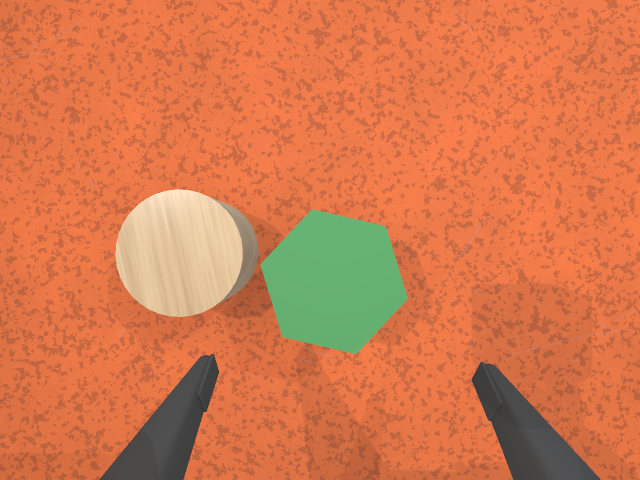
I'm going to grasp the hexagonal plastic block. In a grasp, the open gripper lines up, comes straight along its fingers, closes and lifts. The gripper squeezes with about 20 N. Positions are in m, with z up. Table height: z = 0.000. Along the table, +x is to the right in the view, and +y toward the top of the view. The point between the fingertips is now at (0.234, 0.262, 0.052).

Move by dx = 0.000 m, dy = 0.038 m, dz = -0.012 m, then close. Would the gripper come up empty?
No

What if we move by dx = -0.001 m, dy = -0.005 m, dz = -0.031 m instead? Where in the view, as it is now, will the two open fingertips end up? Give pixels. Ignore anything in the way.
(237, 347) and (438, 353)

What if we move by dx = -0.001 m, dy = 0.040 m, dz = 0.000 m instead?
(213, 249) and (471, 256)

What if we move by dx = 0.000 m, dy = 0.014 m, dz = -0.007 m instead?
(223, 317) and (465, 324)
